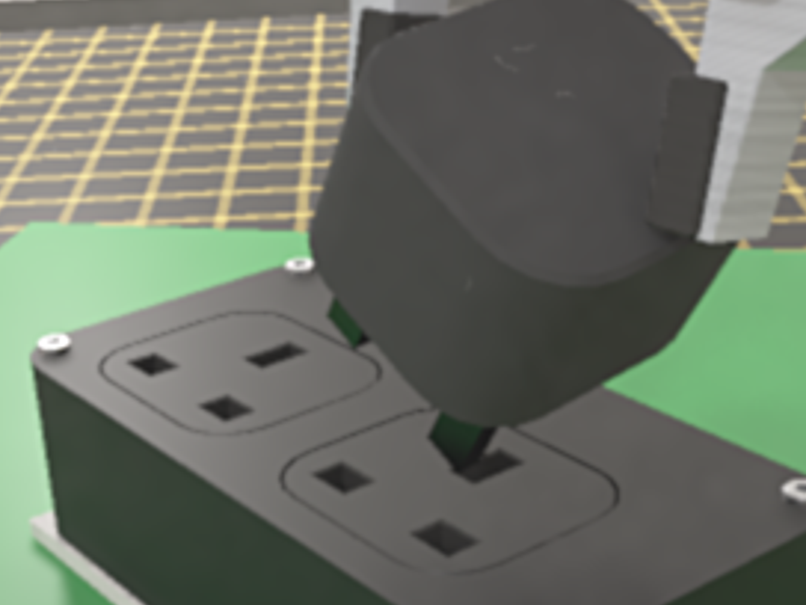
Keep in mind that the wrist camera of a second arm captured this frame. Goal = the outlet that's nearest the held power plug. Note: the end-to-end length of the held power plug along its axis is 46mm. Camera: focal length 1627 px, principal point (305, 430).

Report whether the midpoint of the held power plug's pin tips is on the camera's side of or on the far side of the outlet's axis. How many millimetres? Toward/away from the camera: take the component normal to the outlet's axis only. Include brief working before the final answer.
Tip at (454, 362), outlet at (446, 483)
Gap along the axis ≈ 17.7 mm
Pushed straight in, it lands at (457, 478)
Its miss has a component of 4.4 px away from the camera
Scale that way ≈ 3.49 px/mm
Offset = 4.4 / 3.49 = 1.3 mm
=> Far side, 1.3 mm

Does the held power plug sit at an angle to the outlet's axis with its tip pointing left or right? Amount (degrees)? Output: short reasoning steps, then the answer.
Tip at (454, 362)
30 mm back along its center line: (527, 213)
If it were straight, that would be at (449, 144)
The difference has a component of 73.7 px right
At about 8.25 px/mm, that's 73.7 / 8.25 = 8.9 mm
Its top leans asin(8.9 / 30) = 17° that way, so its tip points left
=> Left, 17°

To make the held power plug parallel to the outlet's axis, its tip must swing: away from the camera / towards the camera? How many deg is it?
Towards, 28°

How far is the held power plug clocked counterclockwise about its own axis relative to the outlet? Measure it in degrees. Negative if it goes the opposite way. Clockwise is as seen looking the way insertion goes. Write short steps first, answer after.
Across its tip, its midline runs from (390, 288) to (521, 440)
Matched to the outlet, that would run from (395, 286) to (516, 442)
So it's rolled about 3° counterclockwise
=> 3

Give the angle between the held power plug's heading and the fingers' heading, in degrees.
36°

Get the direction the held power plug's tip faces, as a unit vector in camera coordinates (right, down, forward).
[-0.21, 0.55, 0.80]
